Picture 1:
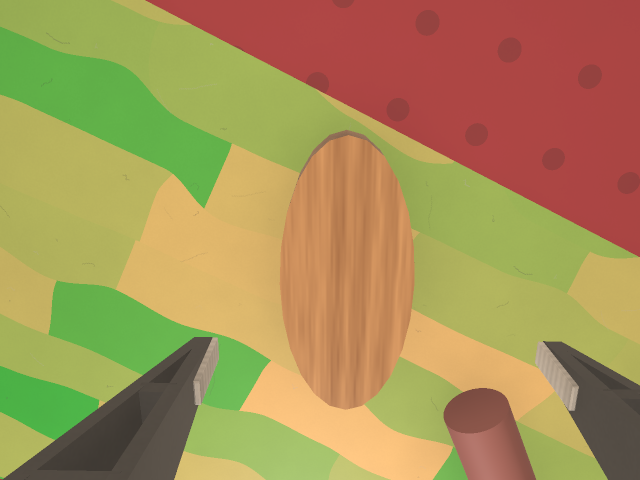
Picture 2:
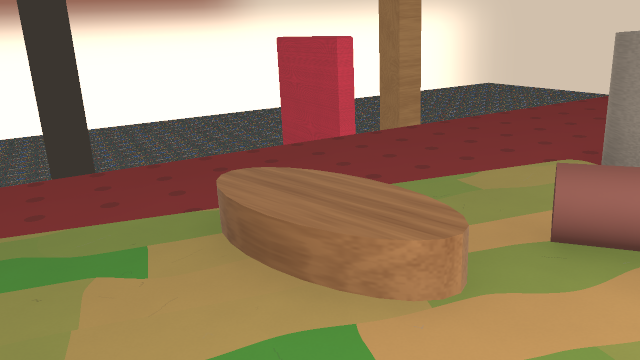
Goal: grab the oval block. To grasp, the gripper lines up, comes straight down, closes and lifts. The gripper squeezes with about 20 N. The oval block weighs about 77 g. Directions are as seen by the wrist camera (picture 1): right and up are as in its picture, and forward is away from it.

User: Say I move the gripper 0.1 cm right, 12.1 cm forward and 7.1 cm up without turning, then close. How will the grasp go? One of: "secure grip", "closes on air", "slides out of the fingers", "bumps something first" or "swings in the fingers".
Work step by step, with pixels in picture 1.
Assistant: Open fingertips: (275, 128) and (423, 129)
Their height above the table: 0.3 cm
Way in: clear.
The fingers overlap it by 1.8 cm from their tips.
They meet a corner or a slope.
That's too steep for friction to hold.
Answer: slides out of the fingers
